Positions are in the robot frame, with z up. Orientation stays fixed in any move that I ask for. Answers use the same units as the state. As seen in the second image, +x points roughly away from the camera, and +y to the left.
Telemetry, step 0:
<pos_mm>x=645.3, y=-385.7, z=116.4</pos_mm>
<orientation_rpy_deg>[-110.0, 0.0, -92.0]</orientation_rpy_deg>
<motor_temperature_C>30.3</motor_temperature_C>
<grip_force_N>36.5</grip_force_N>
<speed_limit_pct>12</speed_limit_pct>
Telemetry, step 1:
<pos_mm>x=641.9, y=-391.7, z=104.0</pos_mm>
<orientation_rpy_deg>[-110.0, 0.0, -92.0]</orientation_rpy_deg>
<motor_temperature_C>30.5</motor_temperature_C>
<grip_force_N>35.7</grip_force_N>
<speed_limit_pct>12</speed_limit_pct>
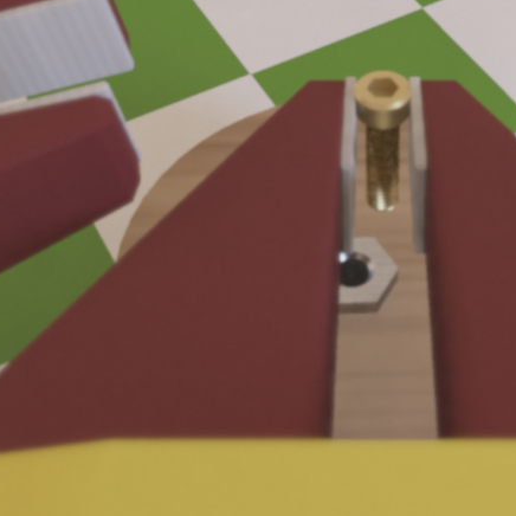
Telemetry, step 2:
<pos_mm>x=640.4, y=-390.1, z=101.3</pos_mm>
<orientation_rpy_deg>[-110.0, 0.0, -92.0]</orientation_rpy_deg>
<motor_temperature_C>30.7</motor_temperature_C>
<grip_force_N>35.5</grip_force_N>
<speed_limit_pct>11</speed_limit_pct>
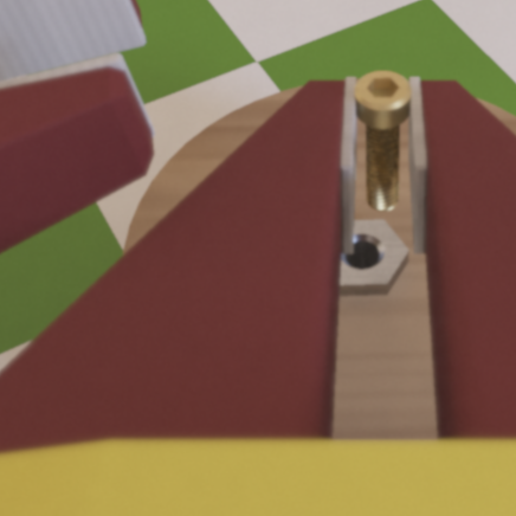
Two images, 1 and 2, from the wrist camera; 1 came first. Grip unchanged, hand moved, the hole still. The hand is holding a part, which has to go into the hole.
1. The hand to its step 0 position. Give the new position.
x=645.3, y=-385.7, z=116.4
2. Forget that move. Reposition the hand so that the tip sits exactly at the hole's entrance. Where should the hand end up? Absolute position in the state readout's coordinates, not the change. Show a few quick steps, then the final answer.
Now at x=640.4, y=-390.1, z=101.3
Move by x=-0.1, y=3.2, z=-12.1
x: 640.4 - 0.1 = 640.3
y: -390.1 + 3.2 = -386.9
z: 101.3 - 12.1 = 89.2
Answer: x=640.3, y=-386.9, z=89.2
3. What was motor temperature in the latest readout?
30.7 C
